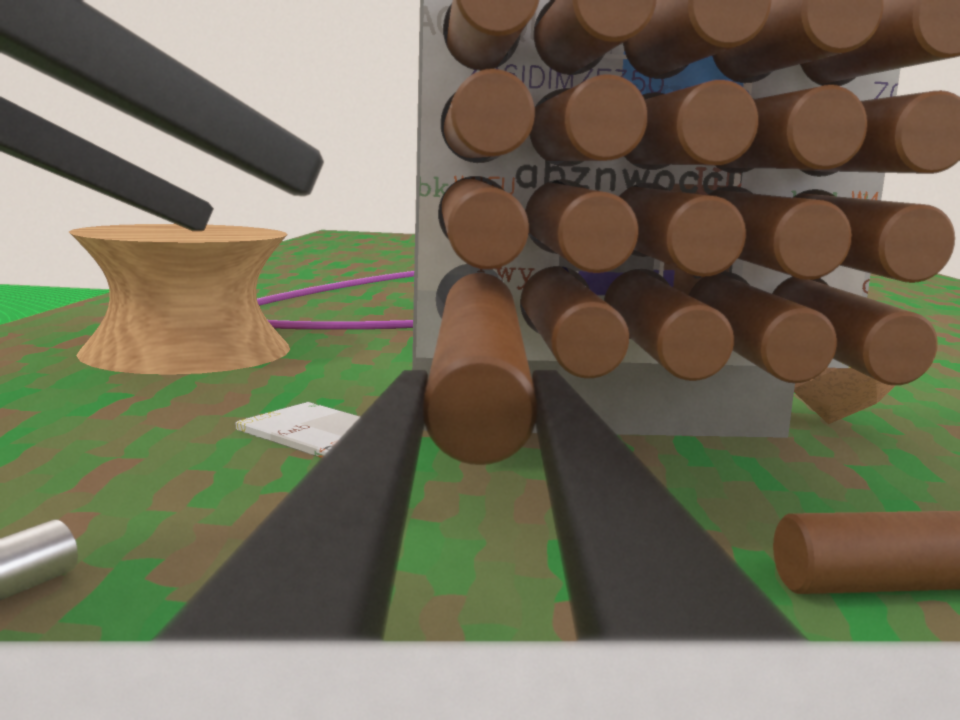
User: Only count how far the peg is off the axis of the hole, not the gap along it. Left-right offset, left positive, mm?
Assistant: -1.0 mm

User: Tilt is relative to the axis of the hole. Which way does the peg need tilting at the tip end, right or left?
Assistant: Left

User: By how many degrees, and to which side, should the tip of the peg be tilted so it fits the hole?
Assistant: 3° to the left

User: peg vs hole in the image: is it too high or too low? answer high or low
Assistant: high

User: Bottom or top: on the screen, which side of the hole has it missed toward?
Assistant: top

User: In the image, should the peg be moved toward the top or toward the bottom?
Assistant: Bottom
